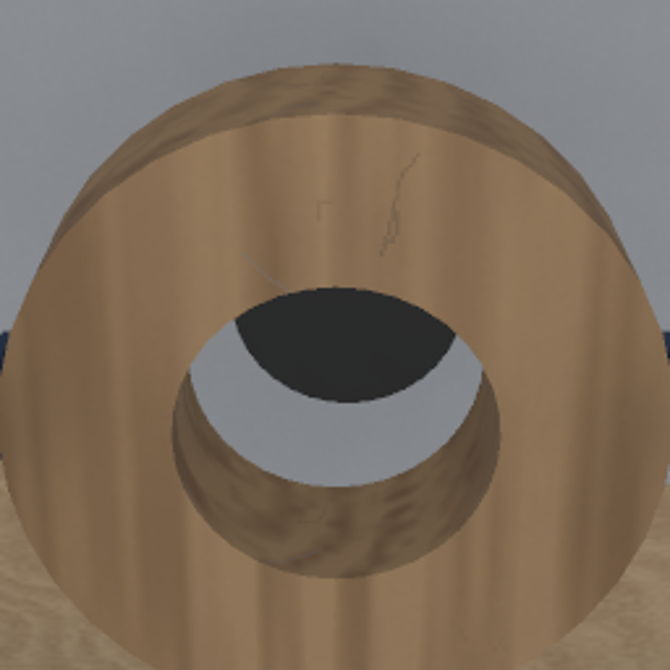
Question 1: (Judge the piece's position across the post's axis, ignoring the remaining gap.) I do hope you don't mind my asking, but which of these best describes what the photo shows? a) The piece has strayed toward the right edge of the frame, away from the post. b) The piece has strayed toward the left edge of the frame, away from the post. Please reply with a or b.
b

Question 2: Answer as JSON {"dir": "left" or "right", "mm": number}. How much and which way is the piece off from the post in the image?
{"dir": "left", "mm": 1.1}

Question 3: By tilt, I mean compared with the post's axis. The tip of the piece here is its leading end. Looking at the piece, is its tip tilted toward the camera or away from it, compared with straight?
toward

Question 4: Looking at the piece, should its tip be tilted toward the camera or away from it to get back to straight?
away

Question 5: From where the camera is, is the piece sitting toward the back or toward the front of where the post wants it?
back

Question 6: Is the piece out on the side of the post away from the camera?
Yes
